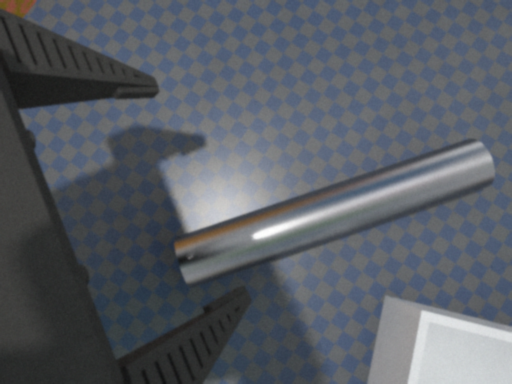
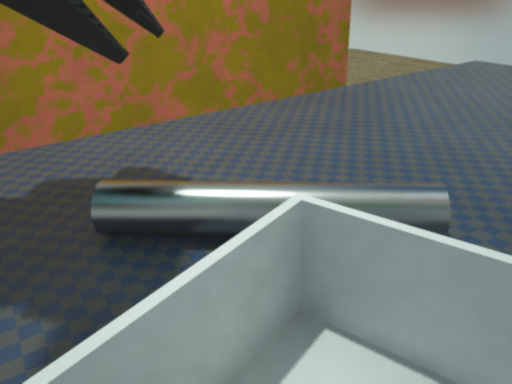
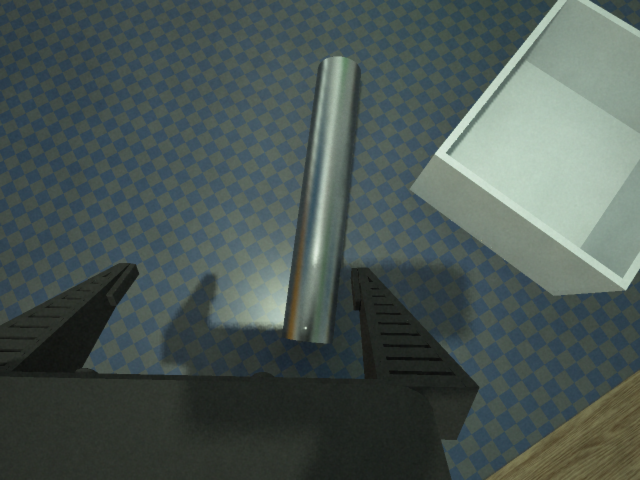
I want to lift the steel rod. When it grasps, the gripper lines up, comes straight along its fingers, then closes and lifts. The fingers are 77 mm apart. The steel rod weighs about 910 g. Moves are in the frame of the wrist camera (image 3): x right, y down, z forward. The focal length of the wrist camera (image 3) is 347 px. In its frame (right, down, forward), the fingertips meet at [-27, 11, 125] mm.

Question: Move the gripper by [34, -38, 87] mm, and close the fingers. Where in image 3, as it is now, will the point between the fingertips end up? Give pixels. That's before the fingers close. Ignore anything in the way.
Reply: [330, 196]

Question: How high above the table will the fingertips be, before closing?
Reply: 17 mm

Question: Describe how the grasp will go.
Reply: It's held firmly, and lifts cleanly.

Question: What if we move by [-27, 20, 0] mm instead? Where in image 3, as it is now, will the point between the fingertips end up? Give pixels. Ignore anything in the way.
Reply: [170, 325]

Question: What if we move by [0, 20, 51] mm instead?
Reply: [266, 300]

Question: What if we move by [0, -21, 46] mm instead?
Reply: [264, 219]

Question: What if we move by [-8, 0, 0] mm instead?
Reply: [221, 270]

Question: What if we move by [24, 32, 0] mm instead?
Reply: [310, 359]

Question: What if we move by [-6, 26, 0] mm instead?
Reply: [227, 343]

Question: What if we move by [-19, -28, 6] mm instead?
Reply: [197, 195]

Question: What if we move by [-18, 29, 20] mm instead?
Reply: [213, 335]
